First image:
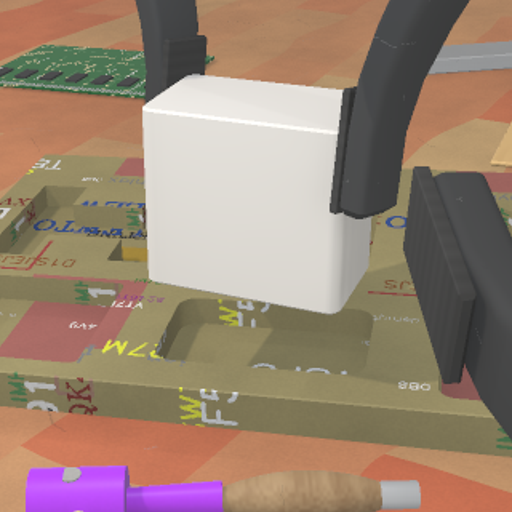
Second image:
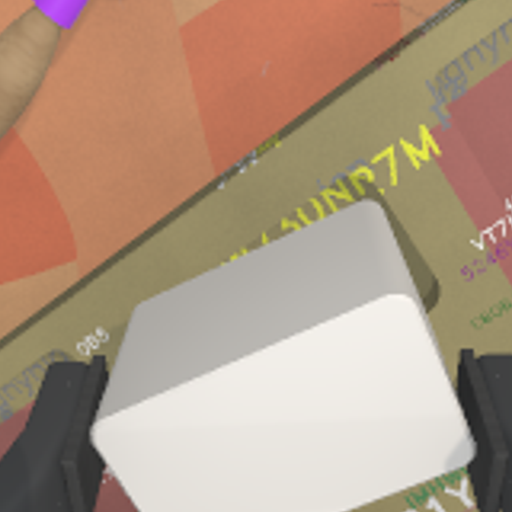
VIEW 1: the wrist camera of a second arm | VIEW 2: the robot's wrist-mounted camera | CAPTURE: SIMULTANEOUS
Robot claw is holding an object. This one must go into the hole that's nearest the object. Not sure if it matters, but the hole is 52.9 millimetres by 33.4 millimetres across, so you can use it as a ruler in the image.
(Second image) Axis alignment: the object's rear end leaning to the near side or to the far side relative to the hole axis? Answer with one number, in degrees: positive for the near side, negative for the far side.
-0.8
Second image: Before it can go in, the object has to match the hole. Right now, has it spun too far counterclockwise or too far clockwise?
clockwise
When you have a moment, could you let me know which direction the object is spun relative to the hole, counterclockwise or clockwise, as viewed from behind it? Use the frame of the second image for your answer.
Clockwise
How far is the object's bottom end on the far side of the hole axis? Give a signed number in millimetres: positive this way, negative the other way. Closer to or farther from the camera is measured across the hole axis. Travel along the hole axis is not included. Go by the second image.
-6.0
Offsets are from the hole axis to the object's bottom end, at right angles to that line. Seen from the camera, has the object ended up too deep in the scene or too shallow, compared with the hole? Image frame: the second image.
Too shallow
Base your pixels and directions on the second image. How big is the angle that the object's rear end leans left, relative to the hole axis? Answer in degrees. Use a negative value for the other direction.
1.4
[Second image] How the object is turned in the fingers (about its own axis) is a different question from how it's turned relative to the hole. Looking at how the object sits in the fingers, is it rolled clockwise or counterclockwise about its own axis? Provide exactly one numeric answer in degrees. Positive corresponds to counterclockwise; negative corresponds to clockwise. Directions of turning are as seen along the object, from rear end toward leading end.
24.3
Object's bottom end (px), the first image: (258, 273)
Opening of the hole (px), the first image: (266, 333)
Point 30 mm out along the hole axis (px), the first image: (264, 227)
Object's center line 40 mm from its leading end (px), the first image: (260, 115)
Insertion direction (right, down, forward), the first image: [0.05, 0.89, 0.45]
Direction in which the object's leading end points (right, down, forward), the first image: [0.02, 0.89, 0.46]
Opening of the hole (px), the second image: (297, 308)
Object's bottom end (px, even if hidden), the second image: (282, 321)
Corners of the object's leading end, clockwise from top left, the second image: (130, 309), (374, 197), (431, 333), (202, 429)
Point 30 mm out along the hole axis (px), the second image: (304, 372)
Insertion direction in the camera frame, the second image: [-0.02, -0.50, 0.86]
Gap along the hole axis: 20.8 mm
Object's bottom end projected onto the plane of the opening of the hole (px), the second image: (279, 282)
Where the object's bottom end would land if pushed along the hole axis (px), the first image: (260, 346)
